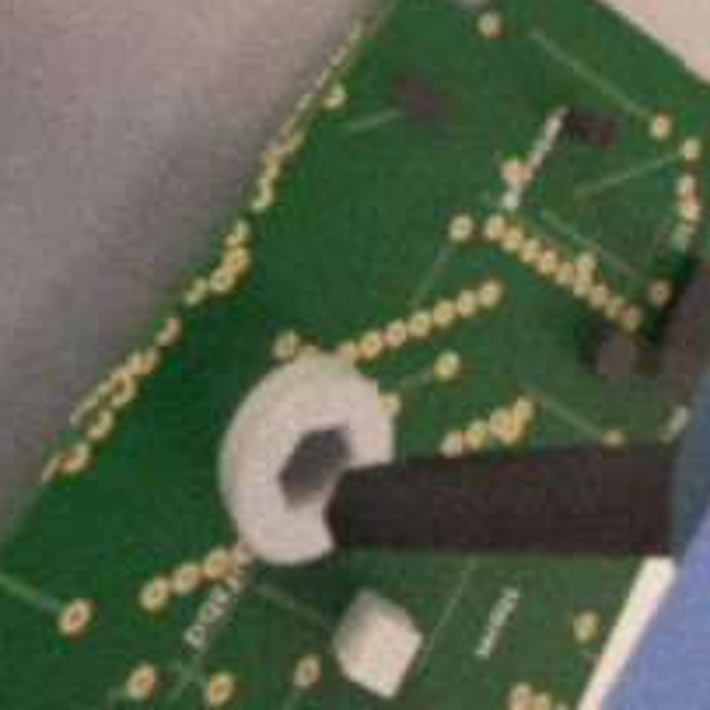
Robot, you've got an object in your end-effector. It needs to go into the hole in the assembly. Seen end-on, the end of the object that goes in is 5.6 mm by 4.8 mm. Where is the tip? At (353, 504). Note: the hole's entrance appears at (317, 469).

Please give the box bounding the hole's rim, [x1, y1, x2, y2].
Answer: [279, 427, 353, 512]
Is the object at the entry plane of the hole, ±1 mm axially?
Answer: no
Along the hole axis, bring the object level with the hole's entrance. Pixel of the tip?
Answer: (322, 460)
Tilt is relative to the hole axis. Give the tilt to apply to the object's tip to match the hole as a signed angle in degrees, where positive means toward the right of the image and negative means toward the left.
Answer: +9°
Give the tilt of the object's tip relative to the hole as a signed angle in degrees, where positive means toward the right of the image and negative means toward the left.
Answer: -9°
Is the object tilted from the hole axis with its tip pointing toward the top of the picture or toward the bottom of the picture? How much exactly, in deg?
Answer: down, 15°
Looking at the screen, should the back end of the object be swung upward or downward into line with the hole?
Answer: downward
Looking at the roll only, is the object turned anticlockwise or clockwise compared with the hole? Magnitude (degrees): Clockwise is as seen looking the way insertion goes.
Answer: 0°
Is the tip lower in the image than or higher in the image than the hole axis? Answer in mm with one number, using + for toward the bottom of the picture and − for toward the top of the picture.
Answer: -0.5
